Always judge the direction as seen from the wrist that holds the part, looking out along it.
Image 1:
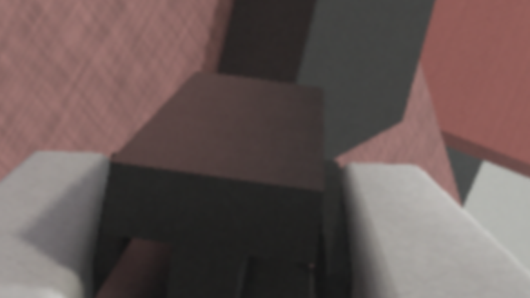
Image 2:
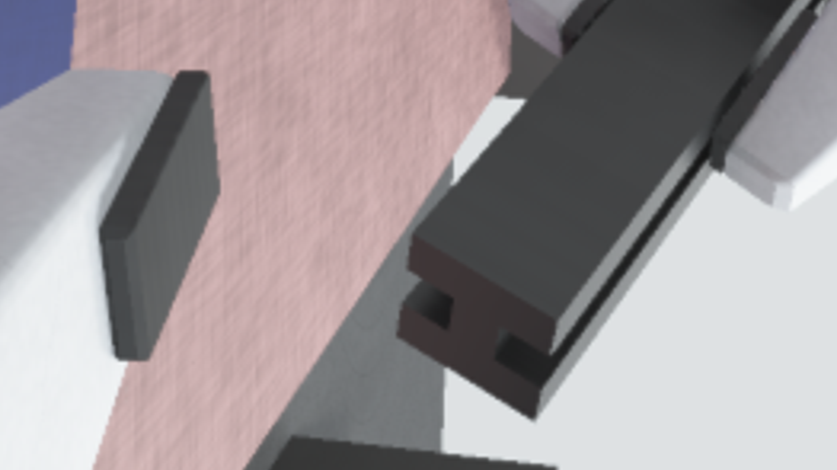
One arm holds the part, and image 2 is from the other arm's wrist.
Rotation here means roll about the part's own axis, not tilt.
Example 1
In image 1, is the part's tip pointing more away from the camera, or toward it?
Away
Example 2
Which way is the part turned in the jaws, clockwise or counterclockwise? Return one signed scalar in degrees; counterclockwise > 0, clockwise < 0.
-5
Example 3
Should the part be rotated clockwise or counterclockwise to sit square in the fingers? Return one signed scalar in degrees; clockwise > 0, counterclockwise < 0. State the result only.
-5
